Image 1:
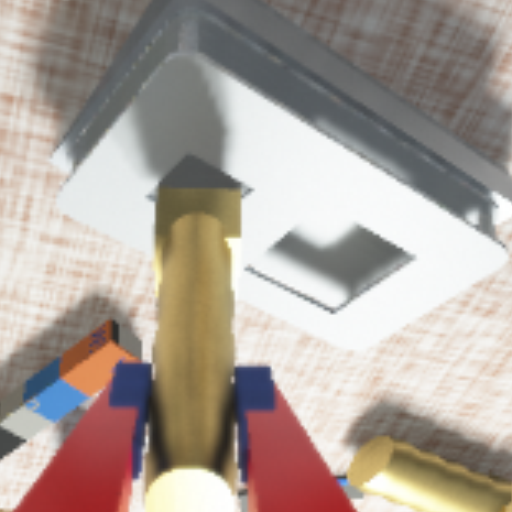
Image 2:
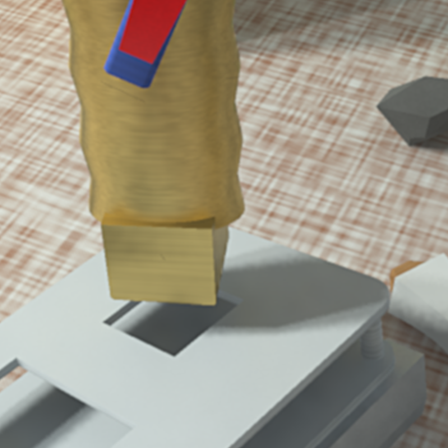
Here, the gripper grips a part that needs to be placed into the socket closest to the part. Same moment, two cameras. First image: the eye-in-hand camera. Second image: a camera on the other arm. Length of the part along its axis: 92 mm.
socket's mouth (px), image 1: (198, 193)
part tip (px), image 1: (198, 218)
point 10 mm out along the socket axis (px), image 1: (196, 218)
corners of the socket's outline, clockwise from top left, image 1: (188, 152), (254, 189), (208, 230), (144, 197)
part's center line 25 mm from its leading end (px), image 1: (196, 280)
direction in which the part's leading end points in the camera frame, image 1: [0.01, -0.73, 0.68]
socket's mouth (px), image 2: (172, 311)
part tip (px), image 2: (171, 270)
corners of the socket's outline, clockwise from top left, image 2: (102, 322), (170, 270), (244, 299), (174, 357)
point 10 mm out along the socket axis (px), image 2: (164, 275)
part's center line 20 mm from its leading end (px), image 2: (165, 195)
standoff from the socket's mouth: 12 mm
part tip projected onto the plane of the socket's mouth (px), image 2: (180, 312)
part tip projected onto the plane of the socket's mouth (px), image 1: (201, 188)

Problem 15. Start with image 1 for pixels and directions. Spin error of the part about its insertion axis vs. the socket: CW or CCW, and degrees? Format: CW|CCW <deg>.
CCW 33.8

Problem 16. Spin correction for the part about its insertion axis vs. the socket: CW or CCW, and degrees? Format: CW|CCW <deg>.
CW 33.8

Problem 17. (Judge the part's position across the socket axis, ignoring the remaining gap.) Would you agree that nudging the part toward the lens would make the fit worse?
Yes

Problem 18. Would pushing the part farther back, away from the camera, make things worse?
No

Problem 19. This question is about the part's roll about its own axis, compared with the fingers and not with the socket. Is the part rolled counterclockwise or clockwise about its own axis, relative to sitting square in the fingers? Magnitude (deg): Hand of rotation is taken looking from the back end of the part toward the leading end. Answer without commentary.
0.0°

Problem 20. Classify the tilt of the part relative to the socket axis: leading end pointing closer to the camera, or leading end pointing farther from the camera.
farther

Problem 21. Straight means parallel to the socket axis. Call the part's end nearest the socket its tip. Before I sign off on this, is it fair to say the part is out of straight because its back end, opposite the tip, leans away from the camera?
No

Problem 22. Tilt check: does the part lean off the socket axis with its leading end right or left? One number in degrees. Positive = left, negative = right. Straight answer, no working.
+2.3

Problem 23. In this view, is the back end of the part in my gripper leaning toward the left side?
No
